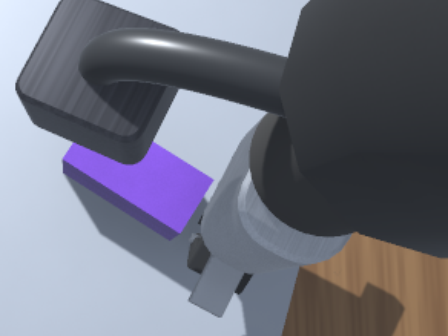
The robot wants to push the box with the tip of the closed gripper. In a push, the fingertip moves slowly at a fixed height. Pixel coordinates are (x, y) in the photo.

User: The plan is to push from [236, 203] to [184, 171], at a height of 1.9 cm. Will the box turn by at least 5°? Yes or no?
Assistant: Yes

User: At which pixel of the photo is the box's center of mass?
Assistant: [134, 176]

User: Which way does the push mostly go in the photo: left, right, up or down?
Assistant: left
